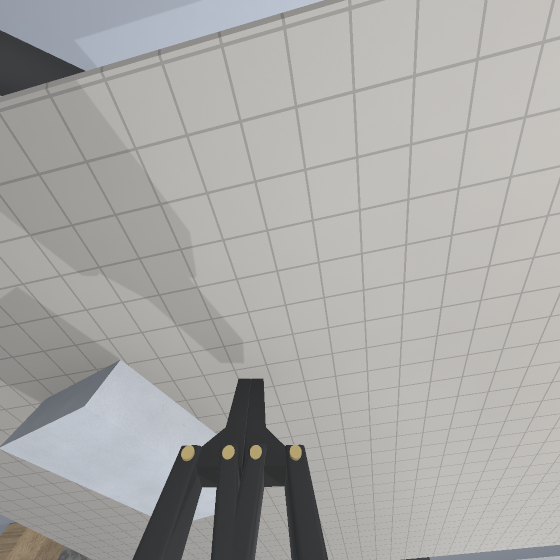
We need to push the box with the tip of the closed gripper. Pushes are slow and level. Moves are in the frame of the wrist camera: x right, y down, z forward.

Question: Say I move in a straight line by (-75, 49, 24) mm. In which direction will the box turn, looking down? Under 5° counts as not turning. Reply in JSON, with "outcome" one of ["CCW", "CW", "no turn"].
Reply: {"outcome": "CCW"}

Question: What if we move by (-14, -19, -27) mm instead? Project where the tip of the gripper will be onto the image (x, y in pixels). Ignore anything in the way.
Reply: (210, 375)

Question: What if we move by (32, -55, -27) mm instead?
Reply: (319, 289)

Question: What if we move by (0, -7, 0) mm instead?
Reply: (251, 375)
